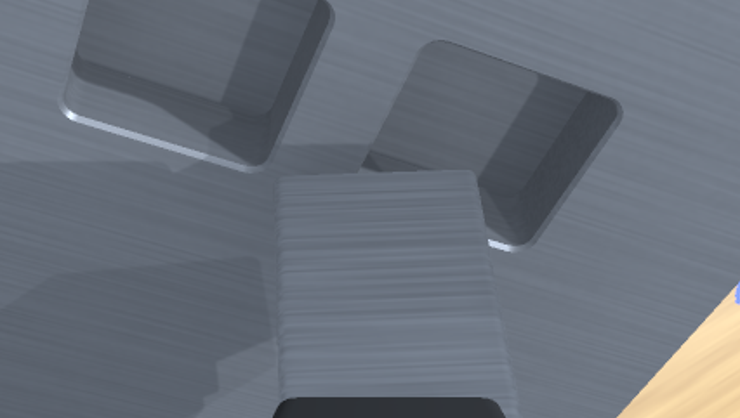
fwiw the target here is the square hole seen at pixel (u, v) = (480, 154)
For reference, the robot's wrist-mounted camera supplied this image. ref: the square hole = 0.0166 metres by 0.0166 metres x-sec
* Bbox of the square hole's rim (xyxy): [345, 38, 626, 253]
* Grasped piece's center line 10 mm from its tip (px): [383, 340]
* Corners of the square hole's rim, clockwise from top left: [429, 38], [626, 107], [524, 253], [345, 199]
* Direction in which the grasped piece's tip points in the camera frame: [-0.05, -0.75, 0.66]
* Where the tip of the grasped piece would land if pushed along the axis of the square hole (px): [372, 200]
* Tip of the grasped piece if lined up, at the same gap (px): [485, 200]

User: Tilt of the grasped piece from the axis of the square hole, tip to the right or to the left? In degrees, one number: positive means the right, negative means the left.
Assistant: -3

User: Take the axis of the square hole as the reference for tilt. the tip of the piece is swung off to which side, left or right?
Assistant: left

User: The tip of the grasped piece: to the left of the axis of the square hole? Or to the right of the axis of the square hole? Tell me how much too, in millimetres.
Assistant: 9 mm left

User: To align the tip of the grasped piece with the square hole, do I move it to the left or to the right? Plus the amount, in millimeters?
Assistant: 9 mm right

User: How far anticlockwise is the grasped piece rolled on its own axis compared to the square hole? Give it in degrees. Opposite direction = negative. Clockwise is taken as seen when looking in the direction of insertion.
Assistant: 21

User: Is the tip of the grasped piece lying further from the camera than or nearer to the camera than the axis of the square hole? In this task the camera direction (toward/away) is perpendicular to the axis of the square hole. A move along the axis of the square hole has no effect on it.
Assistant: Further

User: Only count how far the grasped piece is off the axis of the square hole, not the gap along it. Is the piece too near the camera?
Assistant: No
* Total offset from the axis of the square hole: 10 mm
